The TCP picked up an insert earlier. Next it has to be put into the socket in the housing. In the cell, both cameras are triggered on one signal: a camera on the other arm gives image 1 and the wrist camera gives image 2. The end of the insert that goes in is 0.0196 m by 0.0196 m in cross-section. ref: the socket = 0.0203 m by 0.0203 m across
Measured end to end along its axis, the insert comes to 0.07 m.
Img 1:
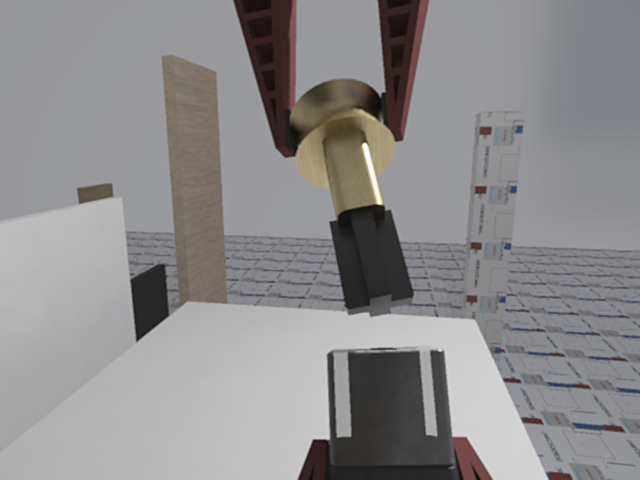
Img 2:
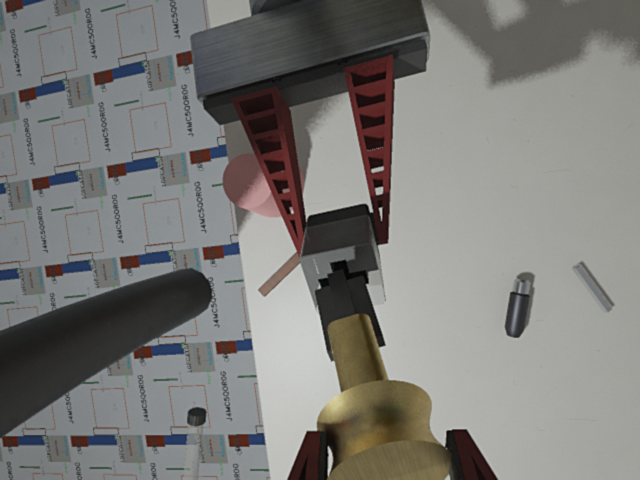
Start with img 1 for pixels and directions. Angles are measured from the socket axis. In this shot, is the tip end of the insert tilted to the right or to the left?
It's tilted to the right.

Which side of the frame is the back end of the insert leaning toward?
Left

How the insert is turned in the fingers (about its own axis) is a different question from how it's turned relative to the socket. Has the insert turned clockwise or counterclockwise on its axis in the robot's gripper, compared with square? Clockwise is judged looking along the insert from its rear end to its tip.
Counterclockwise

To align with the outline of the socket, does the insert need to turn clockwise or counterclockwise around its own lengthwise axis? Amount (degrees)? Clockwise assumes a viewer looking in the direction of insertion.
Clockwise, 1 degree

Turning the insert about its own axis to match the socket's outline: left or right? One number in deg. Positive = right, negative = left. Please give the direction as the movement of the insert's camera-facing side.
-1

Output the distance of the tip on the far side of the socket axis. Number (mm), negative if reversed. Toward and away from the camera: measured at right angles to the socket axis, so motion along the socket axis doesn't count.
-5.1

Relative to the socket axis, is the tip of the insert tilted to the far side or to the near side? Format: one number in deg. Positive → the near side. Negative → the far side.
13
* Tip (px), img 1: (380, 306)
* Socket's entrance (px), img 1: (382, 348)
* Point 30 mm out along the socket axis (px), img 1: (376, 247)
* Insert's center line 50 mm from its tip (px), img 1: (347, 166)
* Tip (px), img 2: (340, 287)
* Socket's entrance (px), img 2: (343, 281)
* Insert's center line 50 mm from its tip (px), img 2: (372, 407)
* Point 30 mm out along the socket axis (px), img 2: (343, 328)
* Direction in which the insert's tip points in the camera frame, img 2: [-0.16, -0.62, 0.77]
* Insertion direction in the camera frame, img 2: [0.05, -0.46, 0.89]
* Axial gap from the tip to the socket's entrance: 11.8 mm
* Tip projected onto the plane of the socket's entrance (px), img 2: (340, 271)
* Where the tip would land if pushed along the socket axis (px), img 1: (383, 349)
